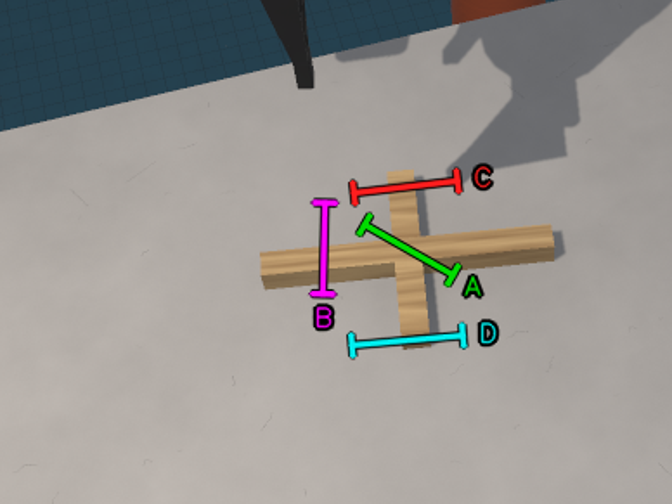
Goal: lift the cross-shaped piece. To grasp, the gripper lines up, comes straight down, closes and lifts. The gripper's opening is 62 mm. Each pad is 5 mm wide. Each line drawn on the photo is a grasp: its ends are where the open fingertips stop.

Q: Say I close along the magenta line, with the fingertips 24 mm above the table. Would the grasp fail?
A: Yes.
